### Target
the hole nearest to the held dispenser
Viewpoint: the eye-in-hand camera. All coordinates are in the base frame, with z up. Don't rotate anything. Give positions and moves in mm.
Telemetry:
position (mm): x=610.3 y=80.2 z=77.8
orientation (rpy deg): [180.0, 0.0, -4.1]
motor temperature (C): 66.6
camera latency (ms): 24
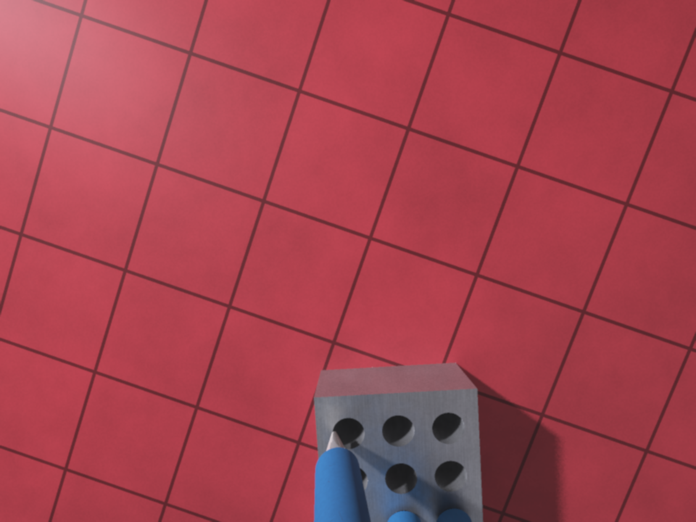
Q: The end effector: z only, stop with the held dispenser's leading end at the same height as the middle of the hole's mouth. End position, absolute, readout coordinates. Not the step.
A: x=610.3 y=80.2 z=77.5
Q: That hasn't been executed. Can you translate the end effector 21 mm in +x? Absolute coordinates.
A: x=631.3 y=80.2 z=77.8
